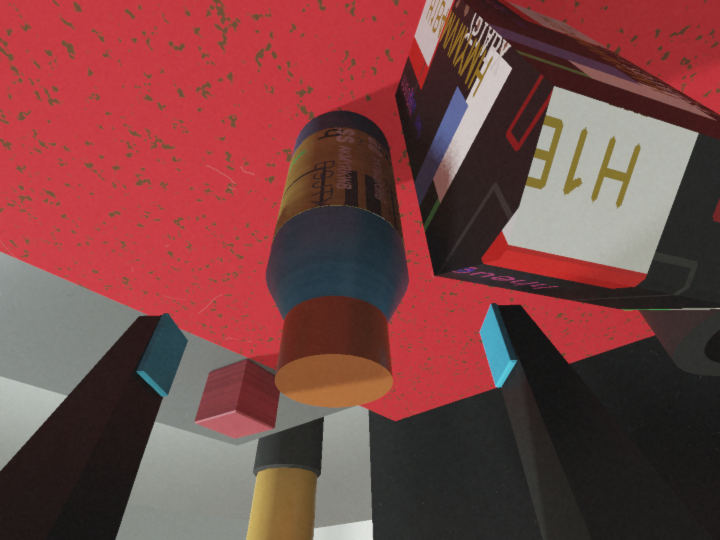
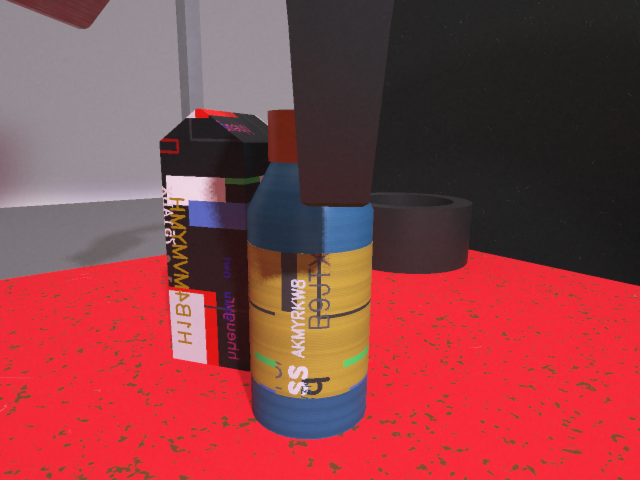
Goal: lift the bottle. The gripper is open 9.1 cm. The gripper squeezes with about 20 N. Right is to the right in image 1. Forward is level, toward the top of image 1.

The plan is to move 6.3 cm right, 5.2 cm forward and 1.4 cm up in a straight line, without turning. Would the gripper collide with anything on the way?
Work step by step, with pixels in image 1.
Path of the gripper's tip: [331, 322] to [689, 204]
Height above the table: 8.2 cm to 9.6 cm
After 1.9 cm, a finger hits the carton at [624, 310].
Answer: Yes.
